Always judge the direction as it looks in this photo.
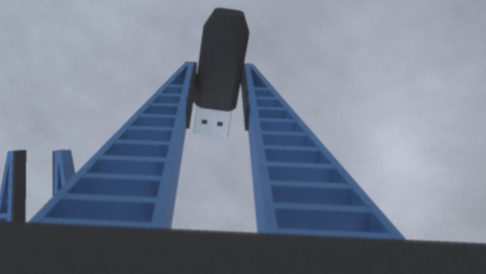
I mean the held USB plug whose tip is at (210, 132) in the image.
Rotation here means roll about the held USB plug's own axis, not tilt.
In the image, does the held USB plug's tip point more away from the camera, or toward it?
away
